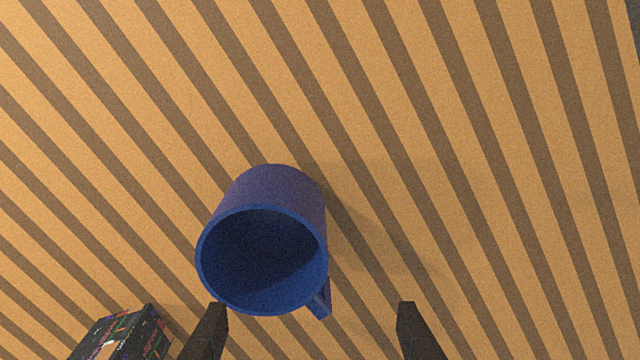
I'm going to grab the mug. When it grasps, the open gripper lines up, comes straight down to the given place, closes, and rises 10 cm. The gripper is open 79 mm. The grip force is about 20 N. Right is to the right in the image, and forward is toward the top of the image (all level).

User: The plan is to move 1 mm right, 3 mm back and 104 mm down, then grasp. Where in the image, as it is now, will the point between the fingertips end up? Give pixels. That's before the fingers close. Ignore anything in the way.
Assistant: (314, 219)

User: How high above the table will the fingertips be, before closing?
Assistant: 28 mm

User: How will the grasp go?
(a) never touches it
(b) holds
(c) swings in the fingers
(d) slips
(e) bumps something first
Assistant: b
